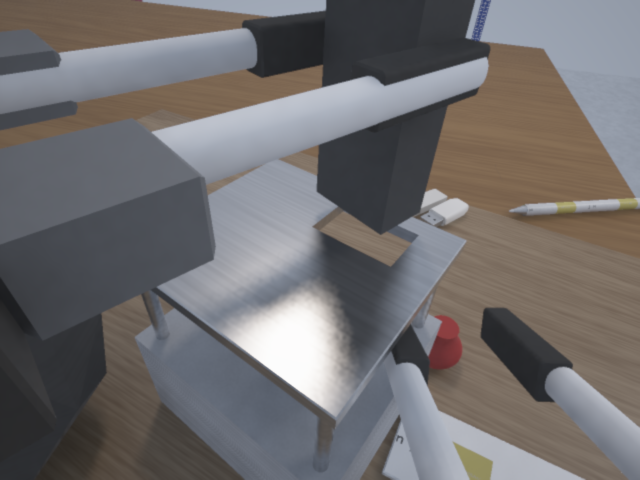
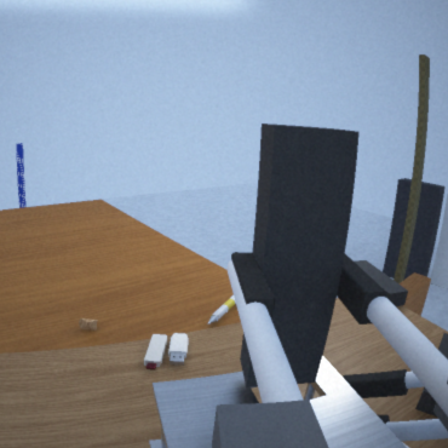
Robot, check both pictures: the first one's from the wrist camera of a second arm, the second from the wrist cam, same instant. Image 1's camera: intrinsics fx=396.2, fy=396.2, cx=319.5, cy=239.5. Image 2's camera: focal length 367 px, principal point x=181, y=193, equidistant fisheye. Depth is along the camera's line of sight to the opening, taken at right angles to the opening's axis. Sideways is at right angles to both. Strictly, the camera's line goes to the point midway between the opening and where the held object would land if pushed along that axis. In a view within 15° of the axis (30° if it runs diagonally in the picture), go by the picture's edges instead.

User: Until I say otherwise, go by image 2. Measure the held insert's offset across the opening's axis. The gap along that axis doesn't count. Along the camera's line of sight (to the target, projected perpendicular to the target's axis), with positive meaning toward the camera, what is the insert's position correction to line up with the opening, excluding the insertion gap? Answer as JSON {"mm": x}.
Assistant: {"mm": 2.7}
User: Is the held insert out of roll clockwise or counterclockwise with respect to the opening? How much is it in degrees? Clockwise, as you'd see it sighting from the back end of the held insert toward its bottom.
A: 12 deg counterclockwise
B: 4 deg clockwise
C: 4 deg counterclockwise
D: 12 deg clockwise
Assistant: D
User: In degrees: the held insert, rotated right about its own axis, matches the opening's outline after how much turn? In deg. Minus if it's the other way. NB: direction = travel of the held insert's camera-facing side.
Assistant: 12
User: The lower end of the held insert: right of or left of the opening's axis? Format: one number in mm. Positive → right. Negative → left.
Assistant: -6.4
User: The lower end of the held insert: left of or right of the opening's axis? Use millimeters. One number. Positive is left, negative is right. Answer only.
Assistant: 6.4
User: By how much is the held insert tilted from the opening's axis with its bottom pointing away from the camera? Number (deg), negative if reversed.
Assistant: 0
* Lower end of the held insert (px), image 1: x=366, y=201
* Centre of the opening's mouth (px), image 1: x=365, y=231
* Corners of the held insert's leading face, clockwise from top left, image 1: x=316, y=191, x=355, y=174, x=420, y=212, x=380, y=235
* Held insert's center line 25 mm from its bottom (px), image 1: x=377, y=133
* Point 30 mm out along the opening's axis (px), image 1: x=377, y=150
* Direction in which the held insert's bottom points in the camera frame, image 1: [-0.05, 0.76, 0.64]
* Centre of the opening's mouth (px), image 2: x=287, y=389
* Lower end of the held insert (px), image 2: x=276, y=371
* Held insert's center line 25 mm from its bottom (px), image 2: x=285, y=324
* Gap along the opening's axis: 7.3 mm
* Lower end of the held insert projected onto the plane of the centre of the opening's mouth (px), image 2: x=274, y=383
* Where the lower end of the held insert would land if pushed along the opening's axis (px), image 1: x=364, y=218
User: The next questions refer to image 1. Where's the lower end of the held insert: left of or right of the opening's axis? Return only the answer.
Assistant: Left
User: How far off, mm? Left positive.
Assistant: 1.0 mm
